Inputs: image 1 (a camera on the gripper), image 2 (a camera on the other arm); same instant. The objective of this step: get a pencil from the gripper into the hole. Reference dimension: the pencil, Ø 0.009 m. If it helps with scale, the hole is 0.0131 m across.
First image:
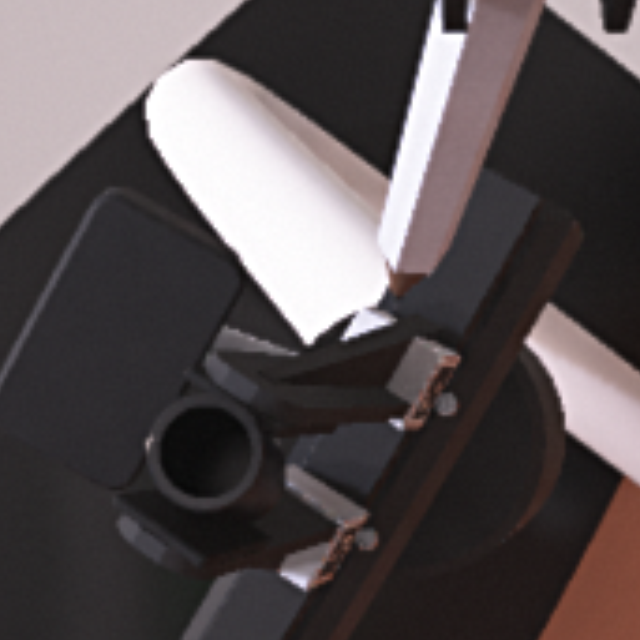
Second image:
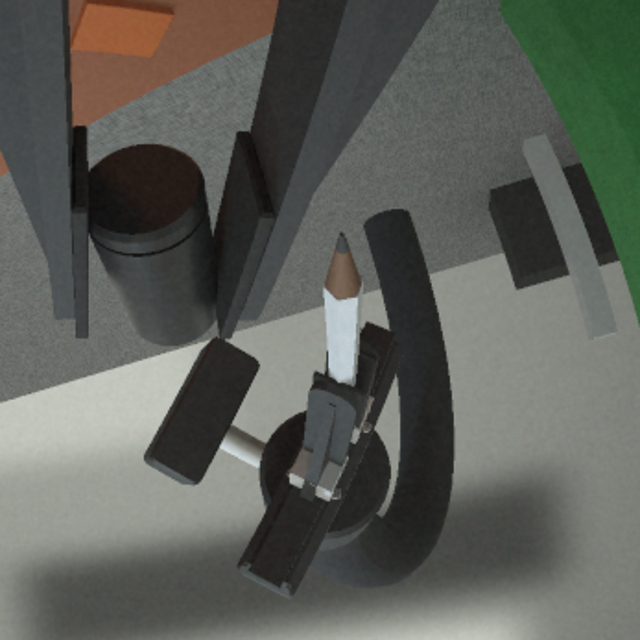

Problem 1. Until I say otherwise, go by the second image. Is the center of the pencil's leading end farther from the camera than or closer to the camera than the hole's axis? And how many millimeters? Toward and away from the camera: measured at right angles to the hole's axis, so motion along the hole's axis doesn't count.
farther, 15.7 mm
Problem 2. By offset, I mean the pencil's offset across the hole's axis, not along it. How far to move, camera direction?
15.7 mm toward the camera.
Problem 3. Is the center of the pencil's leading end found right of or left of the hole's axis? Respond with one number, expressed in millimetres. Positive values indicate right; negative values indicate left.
30.1
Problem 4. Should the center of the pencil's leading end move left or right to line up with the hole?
left
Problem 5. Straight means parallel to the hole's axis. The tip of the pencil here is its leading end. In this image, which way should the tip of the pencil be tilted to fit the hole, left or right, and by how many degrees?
Right, 8 degrees
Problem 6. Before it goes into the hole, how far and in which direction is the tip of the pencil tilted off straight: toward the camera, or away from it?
4° toward the camera
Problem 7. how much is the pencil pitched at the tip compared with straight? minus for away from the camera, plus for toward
+4°
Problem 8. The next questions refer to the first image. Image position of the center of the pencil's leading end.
x=395, y=298
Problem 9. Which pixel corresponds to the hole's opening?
x=205, y=451
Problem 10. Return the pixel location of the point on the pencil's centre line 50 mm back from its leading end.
x=451, y=126
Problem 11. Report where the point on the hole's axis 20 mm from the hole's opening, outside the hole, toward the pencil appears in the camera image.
x=177, y=431
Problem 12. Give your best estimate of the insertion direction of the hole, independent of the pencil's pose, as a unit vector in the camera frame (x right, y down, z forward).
[0.03, 0.36, 0.93]
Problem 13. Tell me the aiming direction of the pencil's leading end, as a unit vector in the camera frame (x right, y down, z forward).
[-0.10, 0.45, 0.89]
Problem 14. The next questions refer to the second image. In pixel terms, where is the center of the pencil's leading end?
x=341, y=234
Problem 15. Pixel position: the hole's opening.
x=172, y=303
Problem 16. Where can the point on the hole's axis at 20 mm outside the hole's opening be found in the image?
x=185, y=350
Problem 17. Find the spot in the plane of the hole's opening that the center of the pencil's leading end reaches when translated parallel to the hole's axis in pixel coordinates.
x=342, y=231
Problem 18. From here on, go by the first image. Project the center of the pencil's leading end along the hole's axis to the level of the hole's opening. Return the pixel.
x=395, y=299
